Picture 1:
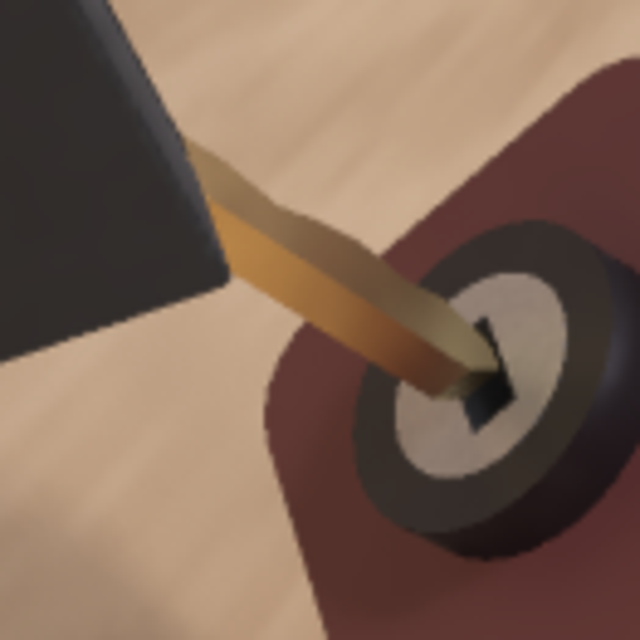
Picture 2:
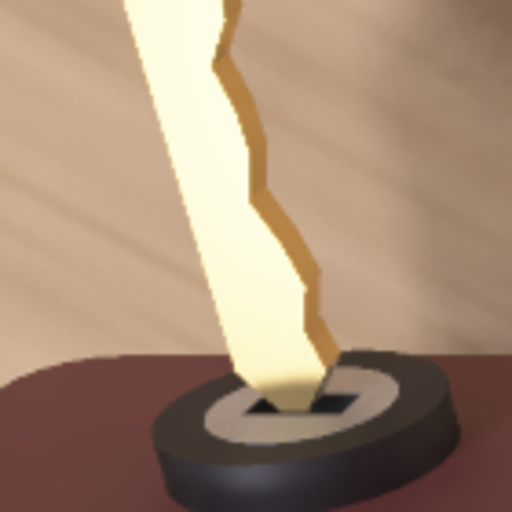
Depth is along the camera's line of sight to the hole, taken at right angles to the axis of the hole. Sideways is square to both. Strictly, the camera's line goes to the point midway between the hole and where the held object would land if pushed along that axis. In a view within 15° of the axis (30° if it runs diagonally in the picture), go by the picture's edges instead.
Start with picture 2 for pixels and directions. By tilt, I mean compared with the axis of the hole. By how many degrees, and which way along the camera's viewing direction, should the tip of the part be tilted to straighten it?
3° toward the camera
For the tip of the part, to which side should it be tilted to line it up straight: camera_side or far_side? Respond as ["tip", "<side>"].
["tip", "camera_side"]
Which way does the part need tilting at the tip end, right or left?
Left
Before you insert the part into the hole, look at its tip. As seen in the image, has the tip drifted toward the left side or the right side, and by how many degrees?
The right side, 2 degrees
